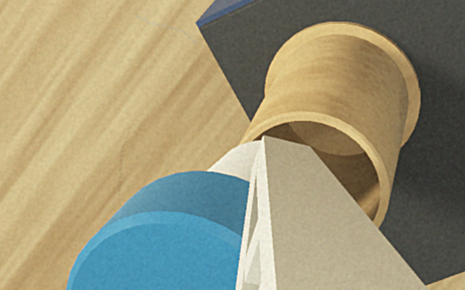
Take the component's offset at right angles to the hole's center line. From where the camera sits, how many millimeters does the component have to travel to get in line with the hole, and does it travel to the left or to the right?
4 mm, to the right
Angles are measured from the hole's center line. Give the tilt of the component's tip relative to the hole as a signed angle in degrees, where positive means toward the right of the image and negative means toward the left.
+5°
